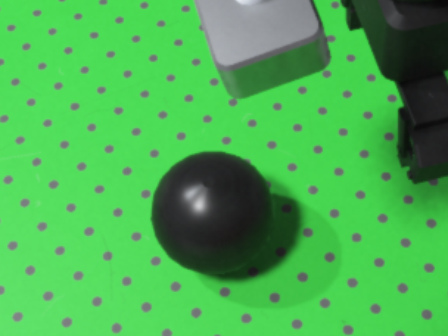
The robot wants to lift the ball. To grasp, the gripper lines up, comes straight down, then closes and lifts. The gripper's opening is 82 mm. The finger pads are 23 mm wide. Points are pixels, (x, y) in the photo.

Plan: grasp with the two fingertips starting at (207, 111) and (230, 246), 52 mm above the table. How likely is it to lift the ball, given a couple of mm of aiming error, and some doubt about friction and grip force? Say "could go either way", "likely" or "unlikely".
could go either way
